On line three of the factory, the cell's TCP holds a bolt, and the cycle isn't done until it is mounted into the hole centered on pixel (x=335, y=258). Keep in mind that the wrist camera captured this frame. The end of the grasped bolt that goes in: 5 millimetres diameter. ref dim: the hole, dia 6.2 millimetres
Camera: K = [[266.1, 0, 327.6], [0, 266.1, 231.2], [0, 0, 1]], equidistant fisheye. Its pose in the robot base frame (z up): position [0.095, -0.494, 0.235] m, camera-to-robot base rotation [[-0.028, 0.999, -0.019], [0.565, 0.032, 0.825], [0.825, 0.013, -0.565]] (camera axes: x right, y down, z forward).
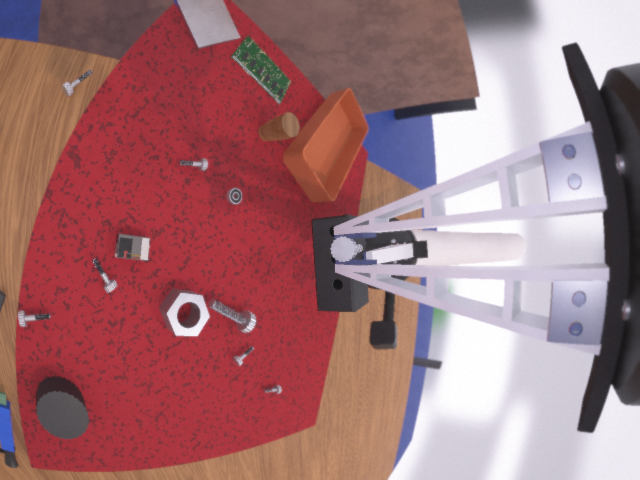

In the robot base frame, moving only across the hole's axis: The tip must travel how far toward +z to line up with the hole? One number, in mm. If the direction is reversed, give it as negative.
-14.9
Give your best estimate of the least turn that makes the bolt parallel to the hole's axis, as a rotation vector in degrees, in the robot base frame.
[3, 0, 1]
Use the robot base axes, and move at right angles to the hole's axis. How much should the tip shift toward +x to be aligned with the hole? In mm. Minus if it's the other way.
6.6
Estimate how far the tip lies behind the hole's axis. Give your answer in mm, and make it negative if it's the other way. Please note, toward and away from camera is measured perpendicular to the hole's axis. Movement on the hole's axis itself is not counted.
-16.0
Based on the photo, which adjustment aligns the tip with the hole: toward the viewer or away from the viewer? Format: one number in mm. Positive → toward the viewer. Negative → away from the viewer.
-16.0
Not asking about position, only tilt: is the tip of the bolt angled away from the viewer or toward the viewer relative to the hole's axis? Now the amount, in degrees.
away, 3°
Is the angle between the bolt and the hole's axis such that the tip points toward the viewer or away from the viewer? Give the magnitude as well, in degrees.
away, 3°
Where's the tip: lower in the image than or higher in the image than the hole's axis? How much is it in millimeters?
higher, 4.0 mm
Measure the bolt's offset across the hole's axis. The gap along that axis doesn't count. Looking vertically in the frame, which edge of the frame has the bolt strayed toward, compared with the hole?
The top edge
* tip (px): [358, 248]
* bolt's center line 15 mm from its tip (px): [350, 248]
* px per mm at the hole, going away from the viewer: 1.5
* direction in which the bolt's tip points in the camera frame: [0.38, 0.04, 0.93]
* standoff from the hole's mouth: 2.8 mm
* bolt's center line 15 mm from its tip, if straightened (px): [349, 249]
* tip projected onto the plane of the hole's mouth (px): [360, 248]
